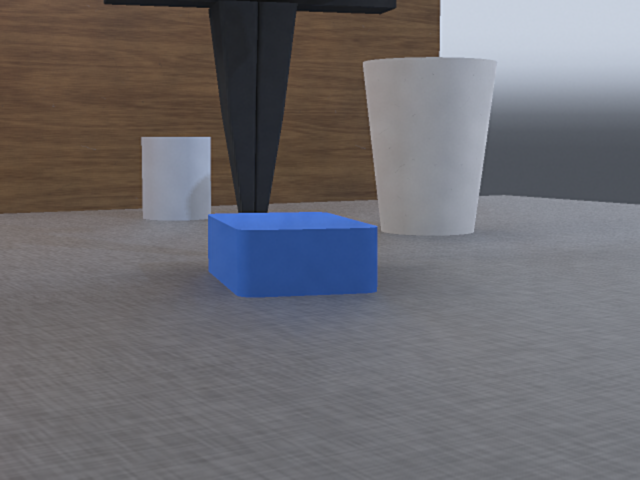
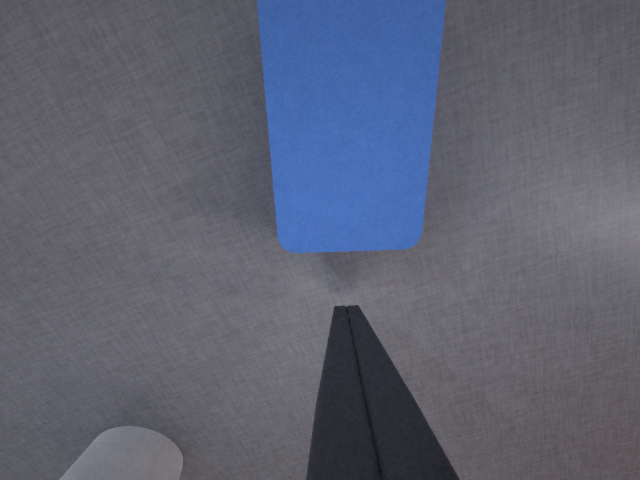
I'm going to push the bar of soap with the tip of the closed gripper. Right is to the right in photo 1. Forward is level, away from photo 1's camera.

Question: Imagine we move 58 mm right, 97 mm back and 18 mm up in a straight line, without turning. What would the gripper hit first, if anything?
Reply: The bar of soap
